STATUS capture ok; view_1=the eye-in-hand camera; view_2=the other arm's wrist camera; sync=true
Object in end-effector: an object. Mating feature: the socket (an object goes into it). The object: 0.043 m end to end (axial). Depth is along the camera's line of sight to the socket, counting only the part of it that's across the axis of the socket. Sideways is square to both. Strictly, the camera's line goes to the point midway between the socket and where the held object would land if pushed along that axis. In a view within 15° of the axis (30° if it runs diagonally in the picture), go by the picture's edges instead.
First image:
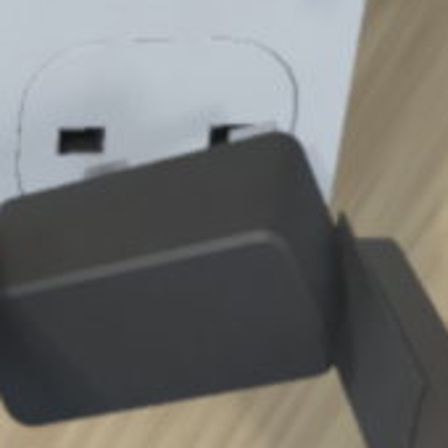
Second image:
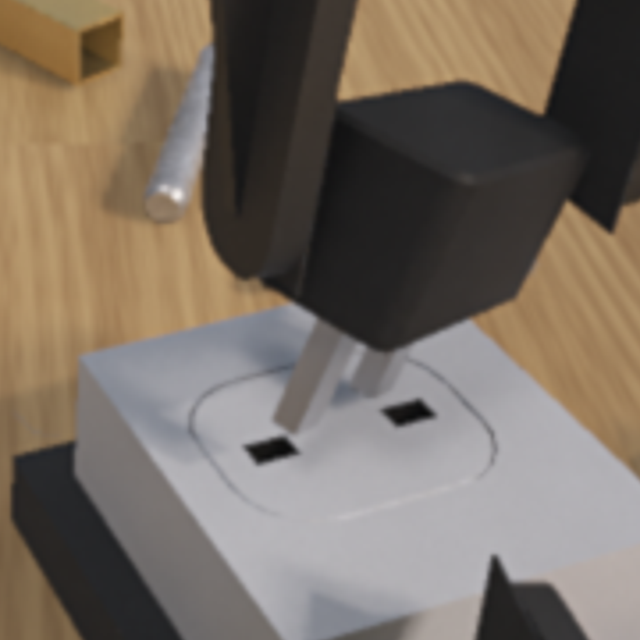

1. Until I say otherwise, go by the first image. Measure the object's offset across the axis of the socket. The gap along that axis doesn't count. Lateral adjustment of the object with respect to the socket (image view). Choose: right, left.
Left

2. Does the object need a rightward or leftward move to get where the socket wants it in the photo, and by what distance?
Leftward, 2.7 mm

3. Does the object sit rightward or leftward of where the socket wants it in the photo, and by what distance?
Rightward, 2.7 mm

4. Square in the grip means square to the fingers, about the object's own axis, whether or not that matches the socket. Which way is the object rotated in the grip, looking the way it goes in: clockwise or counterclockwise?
counterclockwise

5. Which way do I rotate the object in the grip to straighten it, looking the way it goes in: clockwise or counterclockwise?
clockwise

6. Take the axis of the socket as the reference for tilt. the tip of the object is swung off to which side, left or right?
right

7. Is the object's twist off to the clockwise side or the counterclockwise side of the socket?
counterclockwise

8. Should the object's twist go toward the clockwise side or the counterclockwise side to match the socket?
clockwise
